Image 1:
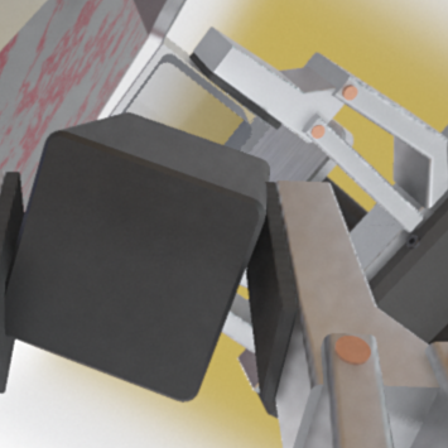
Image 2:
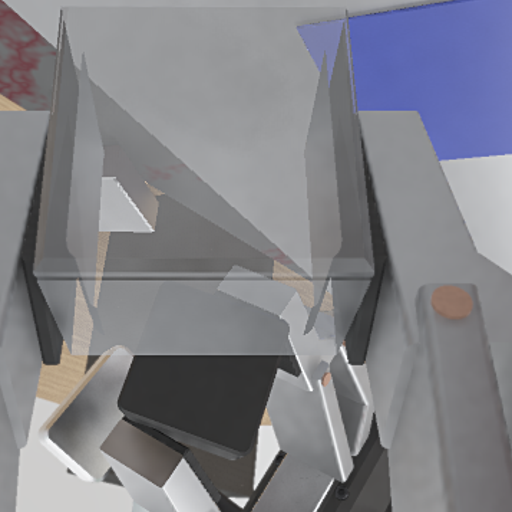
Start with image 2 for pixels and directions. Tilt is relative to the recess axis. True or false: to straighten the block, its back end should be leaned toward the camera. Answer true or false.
true
